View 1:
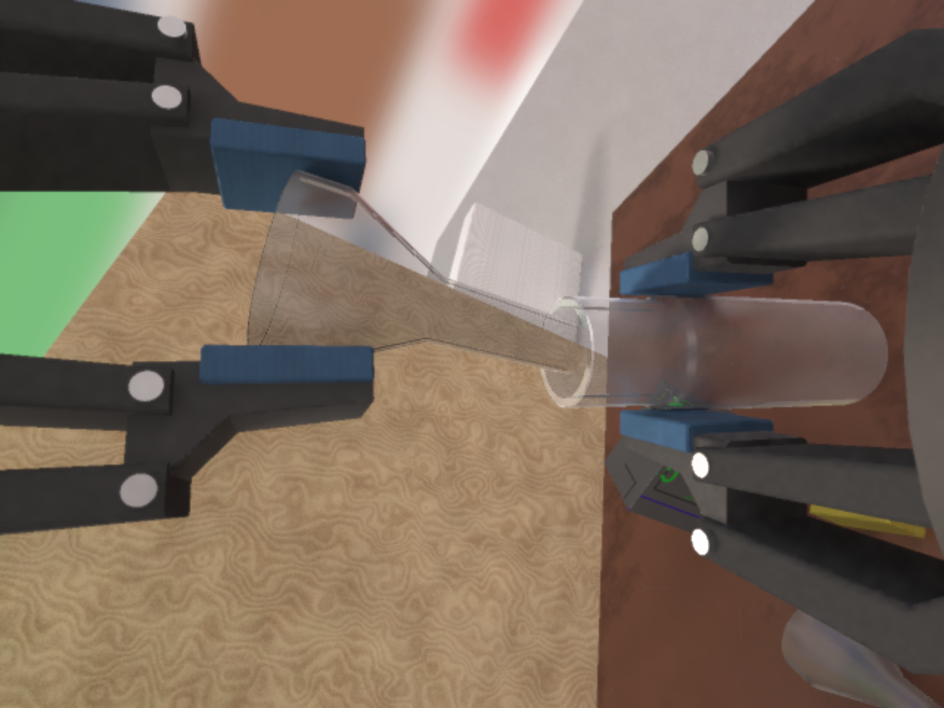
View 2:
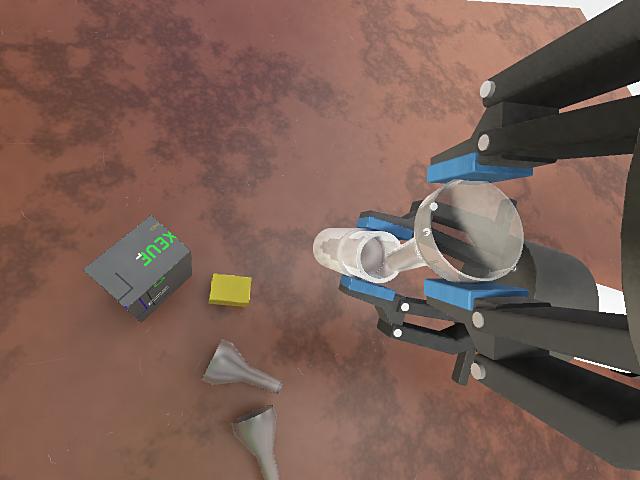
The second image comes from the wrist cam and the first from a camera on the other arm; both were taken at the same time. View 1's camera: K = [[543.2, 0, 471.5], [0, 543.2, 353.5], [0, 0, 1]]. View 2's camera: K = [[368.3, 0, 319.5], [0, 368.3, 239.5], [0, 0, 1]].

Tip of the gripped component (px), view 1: (574, 349)
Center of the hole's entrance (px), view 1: (563, 352)
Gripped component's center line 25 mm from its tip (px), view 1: (468, 319)
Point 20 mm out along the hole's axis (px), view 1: (483, 351)
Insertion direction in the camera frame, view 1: [0.95, 0.00, 0.32]
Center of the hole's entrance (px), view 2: (380, 257)
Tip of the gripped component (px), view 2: (396, 260)
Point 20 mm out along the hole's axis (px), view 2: (398, 260)
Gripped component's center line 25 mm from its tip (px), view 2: (420, 250)
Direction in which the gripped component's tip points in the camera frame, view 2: [-0.23, 0.23, 0.95]
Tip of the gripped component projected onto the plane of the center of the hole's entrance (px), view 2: (395, 260)
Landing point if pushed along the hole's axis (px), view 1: (580, 349)

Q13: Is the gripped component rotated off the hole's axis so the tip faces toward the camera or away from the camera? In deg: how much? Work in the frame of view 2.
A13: Away, 3.6°

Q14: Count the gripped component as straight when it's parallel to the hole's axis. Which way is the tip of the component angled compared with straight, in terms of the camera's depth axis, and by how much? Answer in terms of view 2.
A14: Away from the camera, 3.6°

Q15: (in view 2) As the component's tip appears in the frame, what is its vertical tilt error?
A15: Tip tilted down

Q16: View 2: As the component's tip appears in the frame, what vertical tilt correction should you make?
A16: Tip tilted up

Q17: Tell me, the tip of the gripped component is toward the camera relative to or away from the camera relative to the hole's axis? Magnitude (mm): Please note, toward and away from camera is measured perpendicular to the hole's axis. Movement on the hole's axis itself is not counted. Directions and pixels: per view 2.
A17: Away, 8.3 mm

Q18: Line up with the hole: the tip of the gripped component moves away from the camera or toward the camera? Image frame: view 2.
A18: Toward
